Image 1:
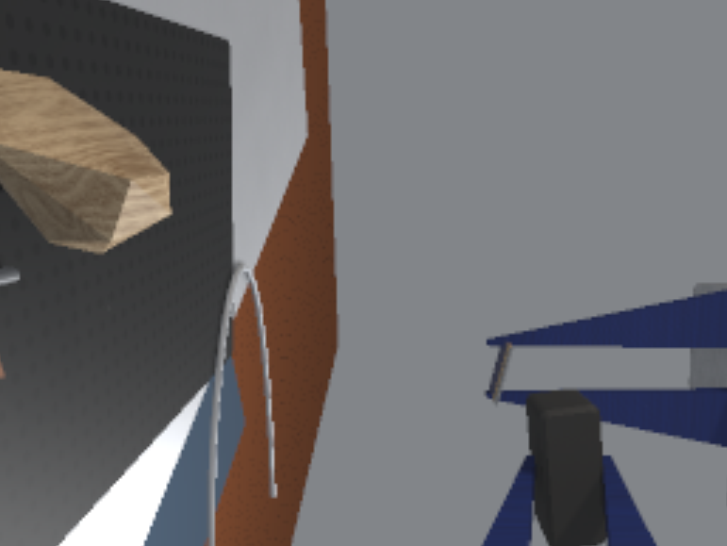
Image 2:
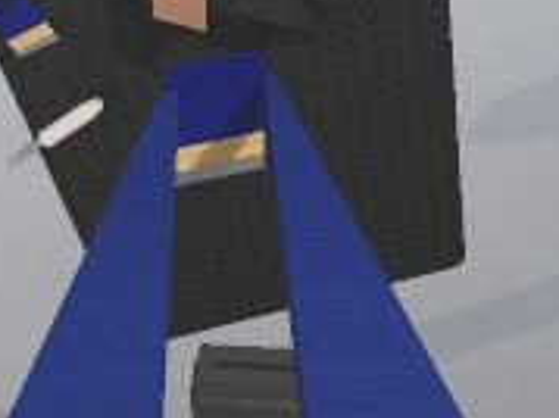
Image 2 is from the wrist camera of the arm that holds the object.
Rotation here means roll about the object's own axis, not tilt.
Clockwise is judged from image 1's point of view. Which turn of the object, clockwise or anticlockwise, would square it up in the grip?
anticlockwise
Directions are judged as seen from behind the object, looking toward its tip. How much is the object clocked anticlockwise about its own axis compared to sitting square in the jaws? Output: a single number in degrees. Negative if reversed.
14
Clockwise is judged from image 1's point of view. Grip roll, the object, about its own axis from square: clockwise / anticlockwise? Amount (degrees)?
clockwise, 14°
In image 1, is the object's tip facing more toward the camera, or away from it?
toward
